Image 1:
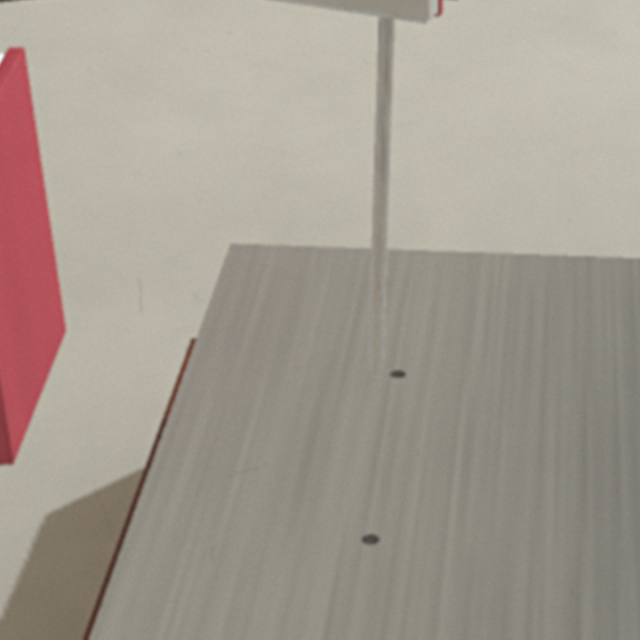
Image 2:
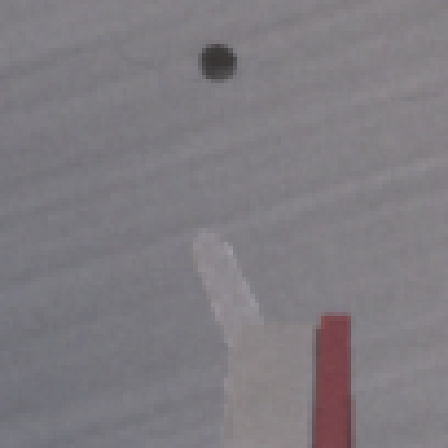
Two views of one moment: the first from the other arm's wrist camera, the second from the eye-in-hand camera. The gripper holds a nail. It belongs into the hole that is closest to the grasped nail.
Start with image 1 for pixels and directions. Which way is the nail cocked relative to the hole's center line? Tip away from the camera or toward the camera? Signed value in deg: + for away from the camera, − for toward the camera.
-12

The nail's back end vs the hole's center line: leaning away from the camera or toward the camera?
Away

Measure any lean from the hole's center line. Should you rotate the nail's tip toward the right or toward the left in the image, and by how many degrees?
Toward the right, 2°
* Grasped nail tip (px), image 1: (374, 380)
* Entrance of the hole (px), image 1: (370, 539)
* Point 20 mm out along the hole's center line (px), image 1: (370, 400)
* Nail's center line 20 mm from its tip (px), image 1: (380, 219)
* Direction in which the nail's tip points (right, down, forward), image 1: [-0.05, 0.98, 0.18]
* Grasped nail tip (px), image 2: (202, 230)
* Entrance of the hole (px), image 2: (217, 63)
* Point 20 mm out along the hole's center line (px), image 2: (200, 201)
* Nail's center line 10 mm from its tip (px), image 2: (232, 301)
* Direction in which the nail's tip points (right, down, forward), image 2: [-0.20, -0.38, 0.90]
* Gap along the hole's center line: 23 mm
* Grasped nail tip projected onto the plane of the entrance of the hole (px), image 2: (221, 70)
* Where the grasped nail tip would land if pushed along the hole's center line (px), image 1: (374, 539)
